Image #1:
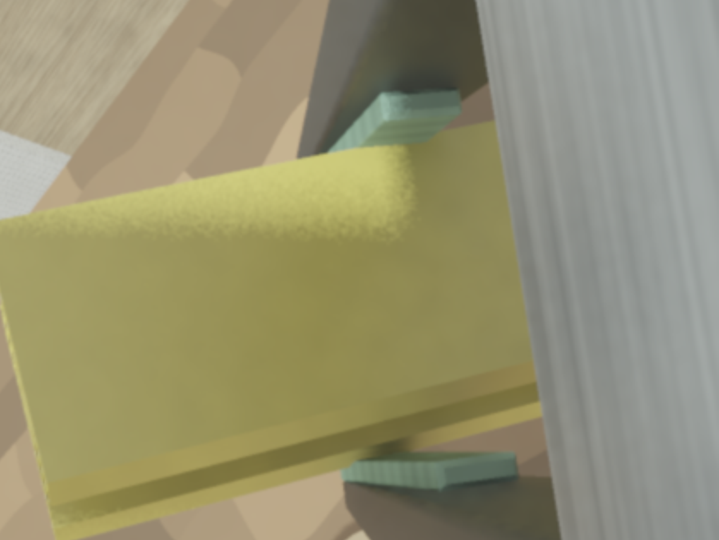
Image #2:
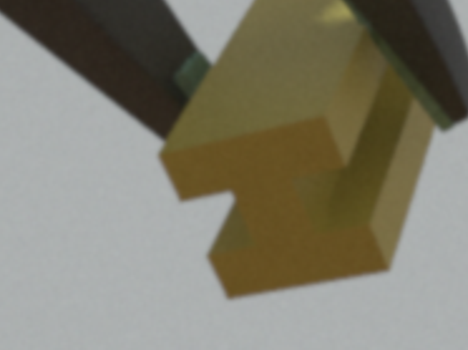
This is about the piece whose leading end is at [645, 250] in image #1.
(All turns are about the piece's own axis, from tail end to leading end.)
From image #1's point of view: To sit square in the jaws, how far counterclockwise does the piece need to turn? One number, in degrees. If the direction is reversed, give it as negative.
-17

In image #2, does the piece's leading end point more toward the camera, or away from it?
Toward
